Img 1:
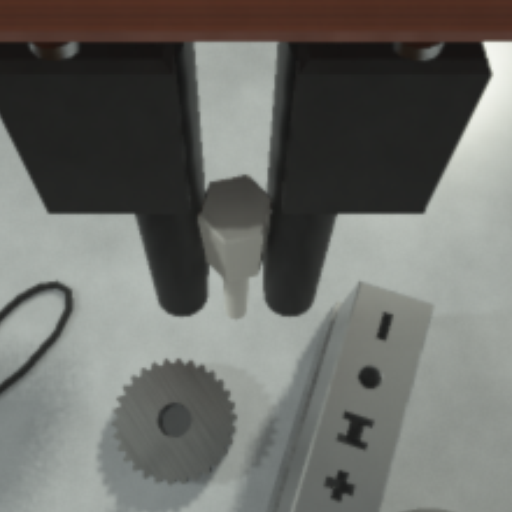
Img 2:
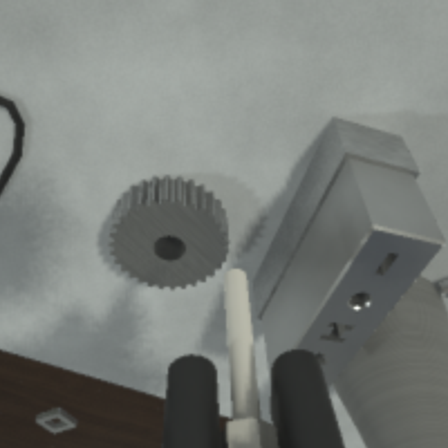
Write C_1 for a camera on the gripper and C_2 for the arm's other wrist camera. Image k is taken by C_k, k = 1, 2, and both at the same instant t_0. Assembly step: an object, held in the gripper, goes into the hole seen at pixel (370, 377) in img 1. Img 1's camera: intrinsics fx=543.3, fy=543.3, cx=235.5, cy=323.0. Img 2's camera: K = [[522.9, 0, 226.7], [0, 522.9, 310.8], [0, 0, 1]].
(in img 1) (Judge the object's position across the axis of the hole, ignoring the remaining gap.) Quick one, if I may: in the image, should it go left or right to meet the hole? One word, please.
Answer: right

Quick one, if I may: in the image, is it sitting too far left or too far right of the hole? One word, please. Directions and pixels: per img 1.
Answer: left

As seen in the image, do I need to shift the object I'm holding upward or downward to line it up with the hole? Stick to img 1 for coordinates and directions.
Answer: downward
